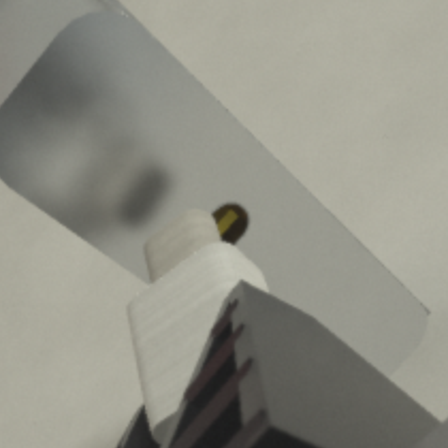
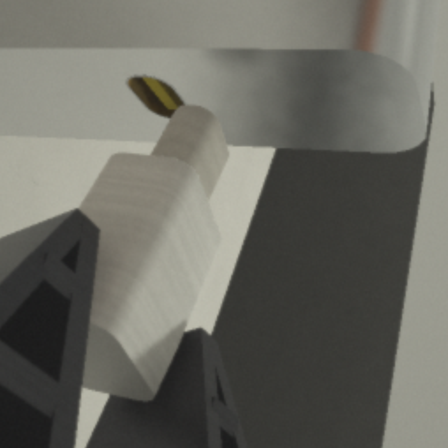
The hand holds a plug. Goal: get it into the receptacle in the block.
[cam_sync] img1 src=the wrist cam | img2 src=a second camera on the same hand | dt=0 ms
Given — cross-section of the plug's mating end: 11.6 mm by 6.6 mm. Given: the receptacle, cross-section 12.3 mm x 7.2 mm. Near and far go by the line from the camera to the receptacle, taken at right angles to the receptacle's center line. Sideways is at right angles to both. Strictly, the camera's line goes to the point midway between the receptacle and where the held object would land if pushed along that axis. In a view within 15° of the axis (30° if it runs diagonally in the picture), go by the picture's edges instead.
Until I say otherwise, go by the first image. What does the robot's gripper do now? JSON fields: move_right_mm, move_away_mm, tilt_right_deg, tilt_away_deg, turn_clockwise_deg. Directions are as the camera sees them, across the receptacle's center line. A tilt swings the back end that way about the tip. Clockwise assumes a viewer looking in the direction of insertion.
{"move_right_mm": 4.3, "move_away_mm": 9.9, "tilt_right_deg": 16, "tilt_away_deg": -4, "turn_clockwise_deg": -3}
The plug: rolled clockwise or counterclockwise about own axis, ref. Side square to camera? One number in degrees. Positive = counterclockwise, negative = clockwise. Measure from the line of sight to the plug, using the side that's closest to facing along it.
27
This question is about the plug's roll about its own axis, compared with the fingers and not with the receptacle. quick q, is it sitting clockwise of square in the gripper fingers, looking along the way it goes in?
yes
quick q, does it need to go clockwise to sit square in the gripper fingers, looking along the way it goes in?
no
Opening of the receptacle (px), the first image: x=217, y=236
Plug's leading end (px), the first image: x=179, y=236
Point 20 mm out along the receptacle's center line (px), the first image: x=273, y=297
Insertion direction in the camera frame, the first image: [-0.40, -0.54, 0.74]
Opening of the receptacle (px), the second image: x=159, y=98
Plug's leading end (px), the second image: x=203, y=134
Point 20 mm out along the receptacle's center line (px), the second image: x=120, y=222
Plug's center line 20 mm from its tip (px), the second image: x=142, y=252
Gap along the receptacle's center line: 7 mm
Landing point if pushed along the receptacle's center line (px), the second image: x=215, y=89
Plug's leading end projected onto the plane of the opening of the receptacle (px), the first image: x=161, y=215
